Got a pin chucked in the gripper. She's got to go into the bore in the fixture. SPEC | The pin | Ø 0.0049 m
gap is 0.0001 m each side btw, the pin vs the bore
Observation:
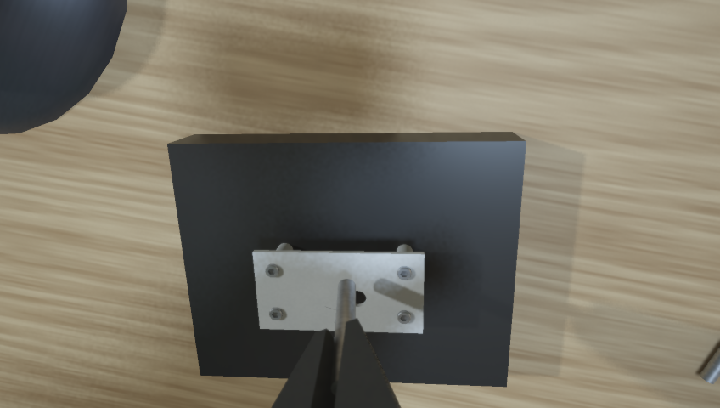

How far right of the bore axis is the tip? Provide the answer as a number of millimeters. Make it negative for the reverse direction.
-3.7

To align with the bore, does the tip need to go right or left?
Right

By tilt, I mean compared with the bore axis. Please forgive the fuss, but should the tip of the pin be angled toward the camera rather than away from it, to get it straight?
No

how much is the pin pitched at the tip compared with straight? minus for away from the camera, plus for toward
+7°

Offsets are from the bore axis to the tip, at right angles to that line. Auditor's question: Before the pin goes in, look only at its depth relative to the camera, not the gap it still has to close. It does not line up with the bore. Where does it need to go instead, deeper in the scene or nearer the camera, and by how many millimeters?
Deeper in the scene, 6.8 mm

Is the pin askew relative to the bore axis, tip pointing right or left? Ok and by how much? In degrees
7° left

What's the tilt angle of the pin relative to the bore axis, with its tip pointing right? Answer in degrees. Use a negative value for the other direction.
-7

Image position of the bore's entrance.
x=357, y=298

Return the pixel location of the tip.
x=346, y=286

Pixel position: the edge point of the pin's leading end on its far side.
x=345, y=293

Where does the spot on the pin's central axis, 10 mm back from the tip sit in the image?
x=345, y=309

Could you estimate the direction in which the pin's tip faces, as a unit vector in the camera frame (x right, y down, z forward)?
[-0.01, -0.43, 0.90]

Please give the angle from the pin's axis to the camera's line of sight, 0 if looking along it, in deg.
35

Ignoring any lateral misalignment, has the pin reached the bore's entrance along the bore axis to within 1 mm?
No

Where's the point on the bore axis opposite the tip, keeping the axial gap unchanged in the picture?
x=354, y=311

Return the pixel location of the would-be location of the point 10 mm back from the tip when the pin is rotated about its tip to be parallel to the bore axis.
x=342, y=304

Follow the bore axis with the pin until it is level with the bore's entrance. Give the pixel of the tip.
x=349, y=274

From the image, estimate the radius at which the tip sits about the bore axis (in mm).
7.7
